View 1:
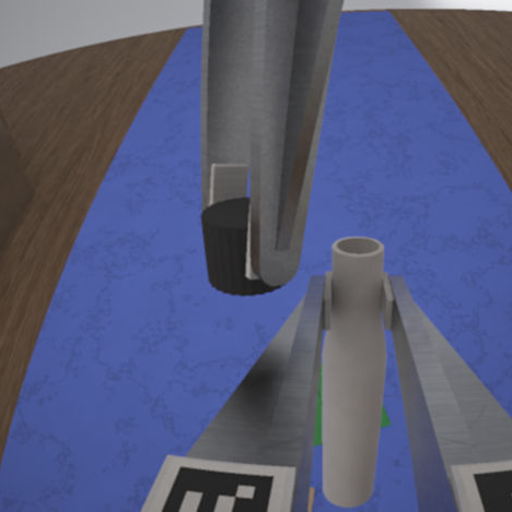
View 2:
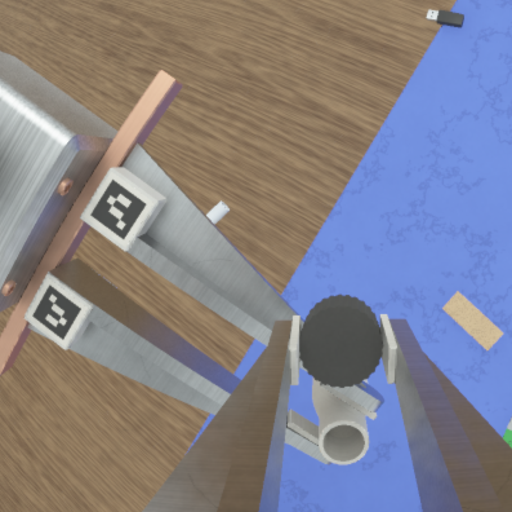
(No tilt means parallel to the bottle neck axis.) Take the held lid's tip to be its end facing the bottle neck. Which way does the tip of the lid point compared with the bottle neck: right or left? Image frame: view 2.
Right
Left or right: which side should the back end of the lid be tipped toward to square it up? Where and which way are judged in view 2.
Right
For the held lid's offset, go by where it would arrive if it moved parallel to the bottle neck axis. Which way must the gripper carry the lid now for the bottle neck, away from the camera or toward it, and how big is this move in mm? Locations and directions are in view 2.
Away from the camera, 34.5 mm.
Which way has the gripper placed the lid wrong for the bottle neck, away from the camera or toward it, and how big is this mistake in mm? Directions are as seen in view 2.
Toward the camera, 34.5 mm.
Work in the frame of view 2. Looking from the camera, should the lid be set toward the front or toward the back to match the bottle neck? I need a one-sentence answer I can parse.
It should be set toward the back.
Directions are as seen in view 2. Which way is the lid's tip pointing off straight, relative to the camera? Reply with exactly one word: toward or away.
away
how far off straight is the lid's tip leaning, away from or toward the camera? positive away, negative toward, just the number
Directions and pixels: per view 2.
+2°
